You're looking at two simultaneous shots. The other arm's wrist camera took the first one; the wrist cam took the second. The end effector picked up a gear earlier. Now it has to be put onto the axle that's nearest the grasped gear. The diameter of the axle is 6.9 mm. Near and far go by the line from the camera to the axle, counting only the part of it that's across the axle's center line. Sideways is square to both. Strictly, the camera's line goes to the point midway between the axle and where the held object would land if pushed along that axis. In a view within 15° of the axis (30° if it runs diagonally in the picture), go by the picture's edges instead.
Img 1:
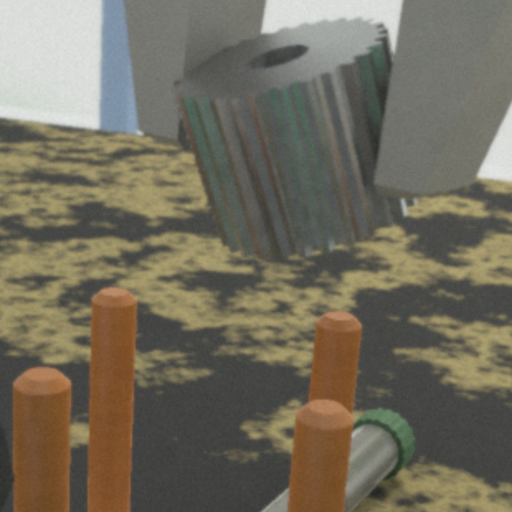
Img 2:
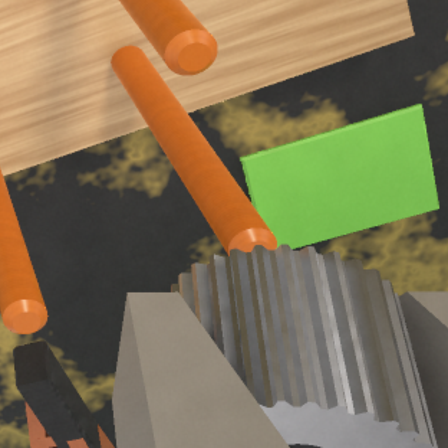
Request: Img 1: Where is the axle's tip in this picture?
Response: x=325, y=406

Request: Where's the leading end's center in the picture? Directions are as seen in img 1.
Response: x=318, y=209

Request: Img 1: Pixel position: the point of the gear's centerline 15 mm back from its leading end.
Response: x=287, y=92

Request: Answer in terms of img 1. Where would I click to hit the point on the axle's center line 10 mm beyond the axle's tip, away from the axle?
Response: x=333, y=326

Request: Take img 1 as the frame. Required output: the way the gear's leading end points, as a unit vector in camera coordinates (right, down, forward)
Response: [0.27, 0.84, 0.47]

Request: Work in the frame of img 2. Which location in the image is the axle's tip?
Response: x=256, y=252

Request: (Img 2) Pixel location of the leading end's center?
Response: x=279, y=305

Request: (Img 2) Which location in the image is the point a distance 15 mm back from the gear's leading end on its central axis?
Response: x=297, y=422

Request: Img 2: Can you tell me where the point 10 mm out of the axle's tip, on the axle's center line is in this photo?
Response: x=286, y=298

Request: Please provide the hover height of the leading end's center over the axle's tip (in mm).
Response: 21.2 mm

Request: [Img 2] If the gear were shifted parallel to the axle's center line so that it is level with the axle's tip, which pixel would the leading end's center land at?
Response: x=214, y=205

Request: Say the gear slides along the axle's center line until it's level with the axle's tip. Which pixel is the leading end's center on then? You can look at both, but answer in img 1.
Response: x=303, y=371

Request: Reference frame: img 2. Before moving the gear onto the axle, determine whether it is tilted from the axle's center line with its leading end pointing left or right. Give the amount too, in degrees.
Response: right, 20°

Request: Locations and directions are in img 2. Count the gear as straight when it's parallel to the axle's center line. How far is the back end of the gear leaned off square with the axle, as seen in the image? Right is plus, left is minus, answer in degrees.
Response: -20°

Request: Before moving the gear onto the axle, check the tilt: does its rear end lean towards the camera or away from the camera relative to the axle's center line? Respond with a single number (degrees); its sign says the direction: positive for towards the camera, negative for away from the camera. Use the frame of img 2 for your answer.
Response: -9

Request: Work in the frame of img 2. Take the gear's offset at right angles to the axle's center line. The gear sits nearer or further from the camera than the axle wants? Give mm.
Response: Nearer, 10.8 mm.
